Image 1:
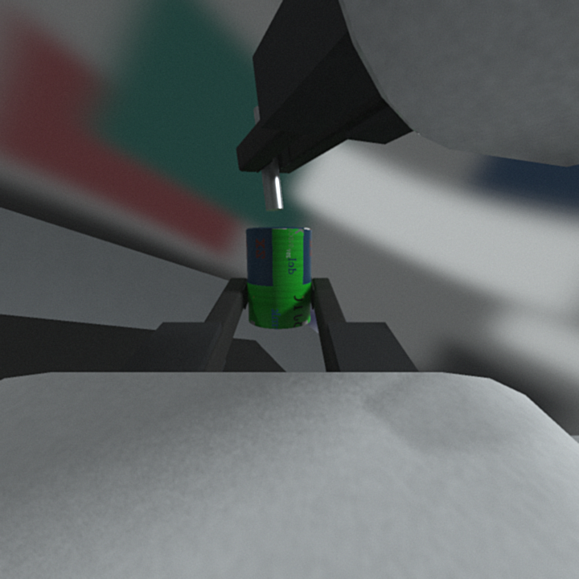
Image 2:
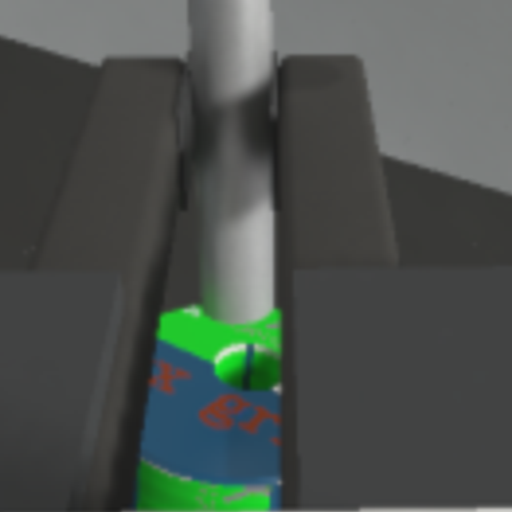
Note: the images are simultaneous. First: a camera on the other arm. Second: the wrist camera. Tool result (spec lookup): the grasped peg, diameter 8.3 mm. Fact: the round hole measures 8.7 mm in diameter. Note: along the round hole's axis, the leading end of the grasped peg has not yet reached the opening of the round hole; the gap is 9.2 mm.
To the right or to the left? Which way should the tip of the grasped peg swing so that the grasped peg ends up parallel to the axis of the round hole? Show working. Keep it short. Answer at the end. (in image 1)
Tip at (274, 209)
10 mm back along its center line: (272, 188)
If it were straight, that would be at (274, 188)
The difference has a component of 2.4 px to the left
At about 2.1 px/mm, that's 2.4 / 2.1 = 1.1 mm
Its tail end leans asin(1.1 / 10) = 6° that way, so its tip points to the right
Answer: Left
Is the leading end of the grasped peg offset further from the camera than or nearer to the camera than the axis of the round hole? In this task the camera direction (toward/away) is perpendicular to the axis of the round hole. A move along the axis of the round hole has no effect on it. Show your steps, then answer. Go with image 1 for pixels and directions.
Image 1: tip at (274, 209), round hole at (278, 229)
Image 2: tip at (237, 303), round hole at (251, 367)
Let g be the gap along the axis, d the offset away from image 1's camera, and s the offset to the right in image 1
s ≈ -1.9 mm
In image 1 it looks 9.3 mm out along the axis: 1.0 g - 0.06 d = 9.3
In image 2 it looks 6.9 mm out along the axis: 0.78 g + 0.56 d - 0.26 s = 6.9
Solving: g = 9.2 mm, d = -1.4 mm
Answer: Nearer
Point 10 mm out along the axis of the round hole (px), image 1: (278, 208)
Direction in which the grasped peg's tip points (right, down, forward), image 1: [0.11, 0.98, 0.19]
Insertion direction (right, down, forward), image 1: [0.00, 0.98, 0.18]
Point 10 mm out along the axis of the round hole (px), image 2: (259, 297)
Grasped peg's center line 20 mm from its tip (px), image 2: (232, 143)
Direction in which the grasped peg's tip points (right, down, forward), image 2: [0.00, 0.90, 0.43]
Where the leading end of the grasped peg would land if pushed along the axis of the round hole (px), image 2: (231, 368)
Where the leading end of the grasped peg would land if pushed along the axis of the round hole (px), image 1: (275, 229)
